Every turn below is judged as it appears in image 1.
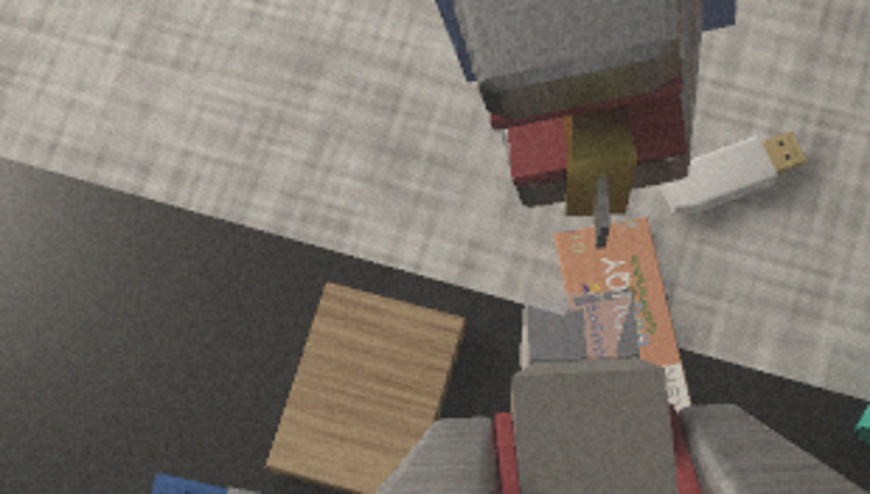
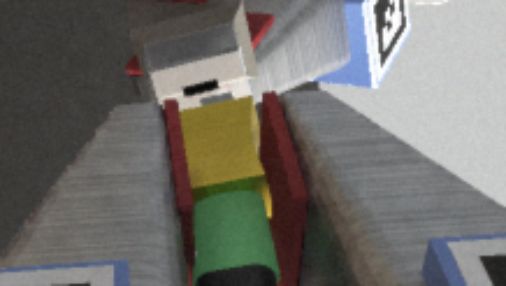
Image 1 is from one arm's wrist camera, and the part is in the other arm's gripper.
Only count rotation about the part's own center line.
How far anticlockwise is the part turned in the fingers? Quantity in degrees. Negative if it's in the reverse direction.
-12.4
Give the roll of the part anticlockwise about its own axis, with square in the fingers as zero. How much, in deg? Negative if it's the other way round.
-12.4
